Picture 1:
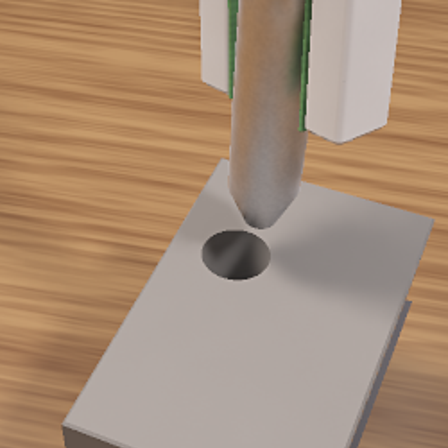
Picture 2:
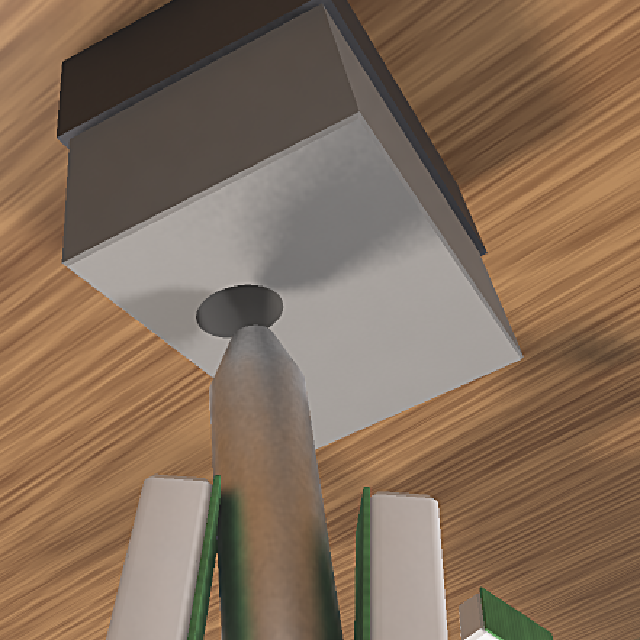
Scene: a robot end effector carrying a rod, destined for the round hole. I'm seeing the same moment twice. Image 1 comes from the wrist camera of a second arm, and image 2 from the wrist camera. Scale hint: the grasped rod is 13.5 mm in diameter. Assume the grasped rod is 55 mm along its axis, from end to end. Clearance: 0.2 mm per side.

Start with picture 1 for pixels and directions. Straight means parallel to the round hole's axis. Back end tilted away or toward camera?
away

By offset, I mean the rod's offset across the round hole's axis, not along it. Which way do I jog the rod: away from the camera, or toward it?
toward

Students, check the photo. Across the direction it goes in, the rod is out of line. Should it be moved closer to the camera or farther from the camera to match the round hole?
Closer

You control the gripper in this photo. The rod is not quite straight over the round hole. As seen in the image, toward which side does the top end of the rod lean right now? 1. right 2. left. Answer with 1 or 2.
2

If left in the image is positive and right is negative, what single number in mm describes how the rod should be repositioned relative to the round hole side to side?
+3.9 mm
